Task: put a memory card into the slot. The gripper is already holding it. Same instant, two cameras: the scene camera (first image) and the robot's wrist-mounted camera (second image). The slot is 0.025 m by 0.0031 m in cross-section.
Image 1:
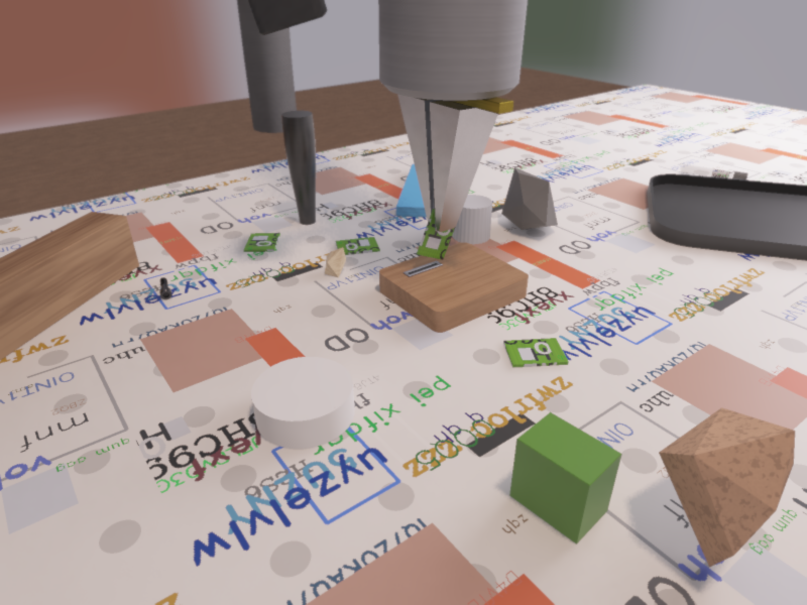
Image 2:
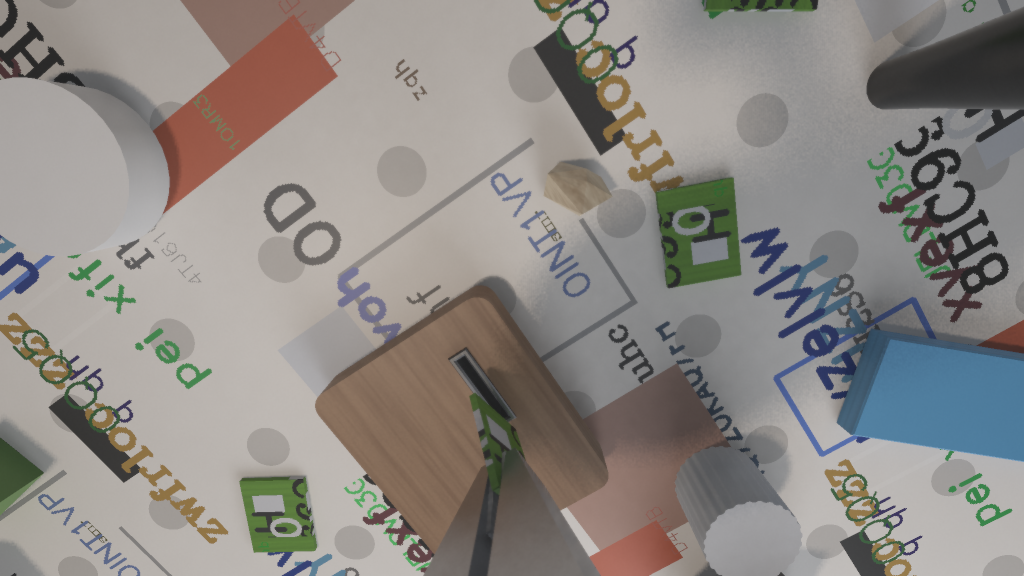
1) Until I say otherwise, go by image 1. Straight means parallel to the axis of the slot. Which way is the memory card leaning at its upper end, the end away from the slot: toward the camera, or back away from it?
Back away from it
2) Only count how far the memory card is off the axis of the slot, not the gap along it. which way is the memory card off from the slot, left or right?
right
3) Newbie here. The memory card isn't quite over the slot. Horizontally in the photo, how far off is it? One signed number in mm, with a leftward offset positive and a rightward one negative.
-4.5 mm
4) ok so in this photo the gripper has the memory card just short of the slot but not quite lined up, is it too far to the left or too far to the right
too far to the right
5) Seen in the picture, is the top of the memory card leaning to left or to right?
right
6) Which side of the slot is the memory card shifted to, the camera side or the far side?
The far side, 4.1 mm.
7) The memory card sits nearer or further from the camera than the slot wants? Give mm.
Further, 4.1 mm.
